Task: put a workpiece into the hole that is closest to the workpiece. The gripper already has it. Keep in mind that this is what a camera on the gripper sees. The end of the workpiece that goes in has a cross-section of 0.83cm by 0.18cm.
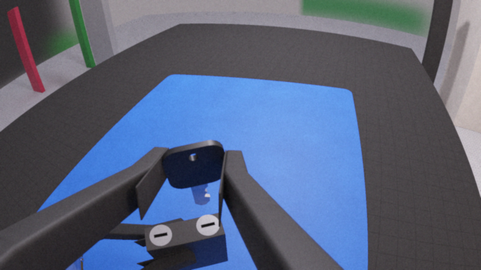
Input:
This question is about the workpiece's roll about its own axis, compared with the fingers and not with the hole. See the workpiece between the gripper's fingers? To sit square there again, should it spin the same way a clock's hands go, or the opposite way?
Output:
It should spin the same way as a clock's hands, by 18.1°.

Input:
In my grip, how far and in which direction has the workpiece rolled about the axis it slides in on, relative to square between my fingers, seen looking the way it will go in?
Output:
18.1° counterclockwise
